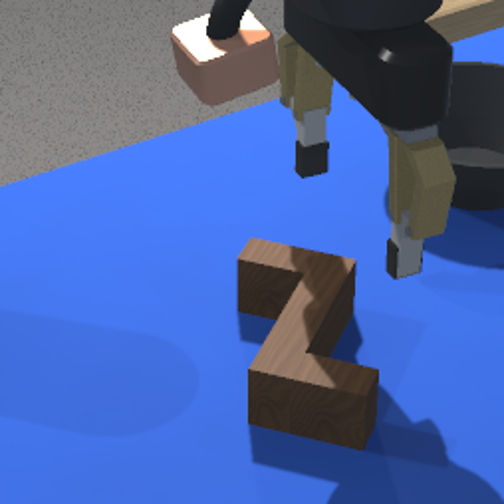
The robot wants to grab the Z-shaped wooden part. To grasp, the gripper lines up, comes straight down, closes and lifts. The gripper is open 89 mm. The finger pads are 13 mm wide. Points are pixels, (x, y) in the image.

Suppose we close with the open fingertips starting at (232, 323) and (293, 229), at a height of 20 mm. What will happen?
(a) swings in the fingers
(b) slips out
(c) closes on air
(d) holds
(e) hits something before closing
d
